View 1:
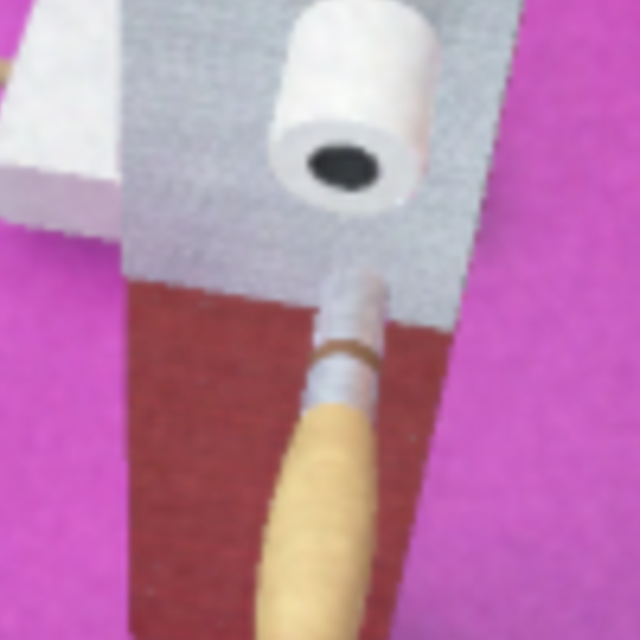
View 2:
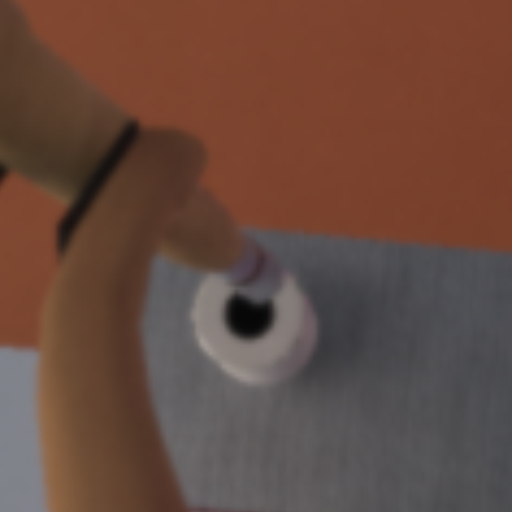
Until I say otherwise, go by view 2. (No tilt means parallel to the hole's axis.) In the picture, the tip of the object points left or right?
right
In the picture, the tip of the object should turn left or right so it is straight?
left
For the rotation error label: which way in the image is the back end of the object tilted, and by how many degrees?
Left, 10°
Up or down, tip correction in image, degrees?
Up 2°
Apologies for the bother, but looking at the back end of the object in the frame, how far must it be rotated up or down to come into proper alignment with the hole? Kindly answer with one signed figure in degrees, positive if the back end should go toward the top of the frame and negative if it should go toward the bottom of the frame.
-2°
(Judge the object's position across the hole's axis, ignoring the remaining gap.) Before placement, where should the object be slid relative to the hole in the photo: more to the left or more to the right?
It should be slid more to the left.
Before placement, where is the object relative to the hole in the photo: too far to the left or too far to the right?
It's too far to the right.
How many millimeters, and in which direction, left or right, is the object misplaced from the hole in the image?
2.7 mm, right
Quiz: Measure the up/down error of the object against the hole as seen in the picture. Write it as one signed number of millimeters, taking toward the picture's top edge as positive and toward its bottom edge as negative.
+2.4 mm
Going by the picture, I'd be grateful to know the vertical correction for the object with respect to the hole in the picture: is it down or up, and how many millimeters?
Down, 2.4 mm
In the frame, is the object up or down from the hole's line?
It's up from the line in the frame.
